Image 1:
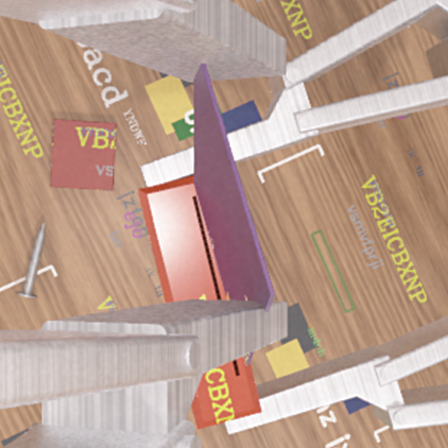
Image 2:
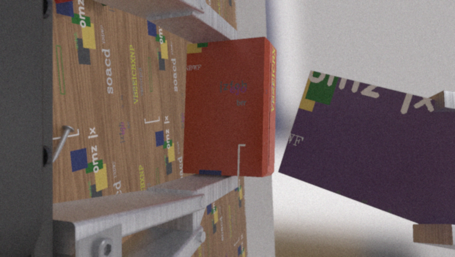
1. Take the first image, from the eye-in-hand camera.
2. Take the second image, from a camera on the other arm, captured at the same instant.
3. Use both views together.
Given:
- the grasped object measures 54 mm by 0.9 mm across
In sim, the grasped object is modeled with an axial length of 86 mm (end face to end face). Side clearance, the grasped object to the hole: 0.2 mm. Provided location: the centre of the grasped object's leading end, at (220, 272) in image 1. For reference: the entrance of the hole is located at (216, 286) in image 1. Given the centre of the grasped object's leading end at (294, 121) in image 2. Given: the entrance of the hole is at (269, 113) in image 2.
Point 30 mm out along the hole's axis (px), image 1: (225, 293)
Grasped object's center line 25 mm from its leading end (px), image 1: (223, 248)
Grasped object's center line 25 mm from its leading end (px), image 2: (343, 136)
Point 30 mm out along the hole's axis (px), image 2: (329, 112)
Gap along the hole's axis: 13.0 mm
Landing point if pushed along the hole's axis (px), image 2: (268, 121)
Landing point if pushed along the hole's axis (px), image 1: (217, 270)
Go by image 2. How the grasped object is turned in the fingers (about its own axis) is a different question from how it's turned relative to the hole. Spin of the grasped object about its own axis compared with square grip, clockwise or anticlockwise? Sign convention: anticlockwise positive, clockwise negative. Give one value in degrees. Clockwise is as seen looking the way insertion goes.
14.9
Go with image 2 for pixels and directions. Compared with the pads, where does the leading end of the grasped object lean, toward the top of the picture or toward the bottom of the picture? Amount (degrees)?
16.4° up
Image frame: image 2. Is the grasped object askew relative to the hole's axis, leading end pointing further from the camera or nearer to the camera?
Further
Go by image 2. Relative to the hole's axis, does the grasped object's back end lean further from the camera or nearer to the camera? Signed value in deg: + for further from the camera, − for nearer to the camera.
-2.9
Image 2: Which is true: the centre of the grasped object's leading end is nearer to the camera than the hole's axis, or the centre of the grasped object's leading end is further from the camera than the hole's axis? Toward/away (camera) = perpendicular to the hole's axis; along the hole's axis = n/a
Nearer
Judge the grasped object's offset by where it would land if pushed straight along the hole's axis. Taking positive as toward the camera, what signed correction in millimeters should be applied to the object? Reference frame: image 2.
-1.8 mm
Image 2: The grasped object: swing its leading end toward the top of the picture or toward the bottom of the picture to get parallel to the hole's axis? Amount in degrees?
17.0° down
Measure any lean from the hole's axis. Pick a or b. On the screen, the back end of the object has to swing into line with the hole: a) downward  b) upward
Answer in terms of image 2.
b
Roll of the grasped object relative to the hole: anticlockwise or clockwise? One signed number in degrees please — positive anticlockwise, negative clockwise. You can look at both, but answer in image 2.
1.0
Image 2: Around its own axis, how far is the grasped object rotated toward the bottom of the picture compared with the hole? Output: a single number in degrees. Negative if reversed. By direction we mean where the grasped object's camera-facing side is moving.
1.0
